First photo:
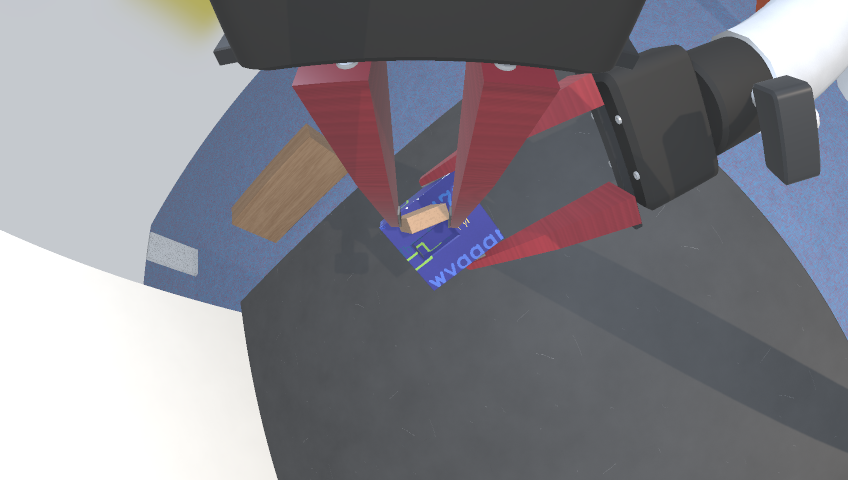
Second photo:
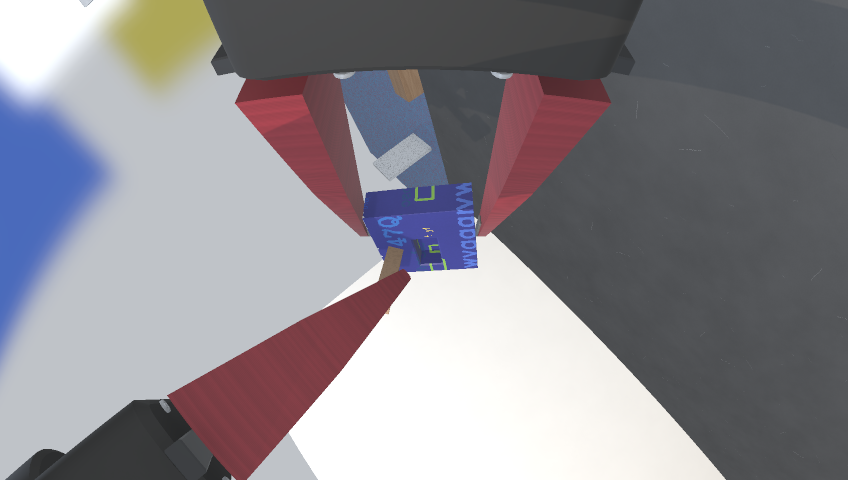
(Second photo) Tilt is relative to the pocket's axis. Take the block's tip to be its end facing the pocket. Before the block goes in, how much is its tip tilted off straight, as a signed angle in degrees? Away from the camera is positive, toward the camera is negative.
+16°

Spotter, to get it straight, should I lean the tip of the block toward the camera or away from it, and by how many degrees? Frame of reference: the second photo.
Toward the camera, 16°

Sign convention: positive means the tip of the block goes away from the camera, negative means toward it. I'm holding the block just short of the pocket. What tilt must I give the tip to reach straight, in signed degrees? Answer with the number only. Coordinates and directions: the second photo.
-16

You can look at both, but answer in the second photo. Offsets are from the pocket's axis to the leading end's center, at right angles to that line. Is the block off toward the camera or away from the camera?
away from the camera

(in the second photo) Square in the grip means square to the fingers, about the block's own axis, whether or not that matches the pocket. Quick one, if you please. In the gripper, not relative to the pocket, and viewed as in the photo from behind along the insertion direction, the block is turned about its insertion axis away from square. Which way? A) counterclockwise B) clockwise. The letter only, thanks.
A

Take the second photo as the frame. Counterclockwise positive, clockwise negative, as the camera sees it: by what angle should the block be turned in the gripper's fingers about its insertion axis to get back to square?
-21°

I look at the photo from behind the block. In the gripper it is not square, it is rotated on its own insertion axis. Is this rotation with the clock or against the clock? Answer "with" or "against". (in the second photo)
against

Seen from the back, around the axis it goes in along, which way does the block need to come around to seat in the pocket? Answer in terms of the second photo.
Counterclockwise

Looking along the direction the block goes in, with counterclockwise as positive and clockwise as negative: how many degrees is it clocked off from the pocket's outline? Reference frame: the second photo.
-20°

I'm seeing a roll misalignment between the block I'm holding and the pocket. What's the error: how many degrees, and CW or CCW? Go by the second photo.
20° CW

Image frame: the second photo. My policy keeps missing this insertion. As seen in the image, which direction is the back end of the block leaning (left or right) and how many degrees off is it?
Left, 6 degrees

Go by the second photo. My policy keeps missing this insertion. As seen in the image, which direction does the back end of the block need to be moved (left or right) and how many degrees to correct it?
Right, 6 degrees

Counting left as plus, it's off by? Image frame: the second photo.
18.0 mm

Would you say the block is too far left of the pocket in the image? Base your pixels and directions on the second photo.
Yes
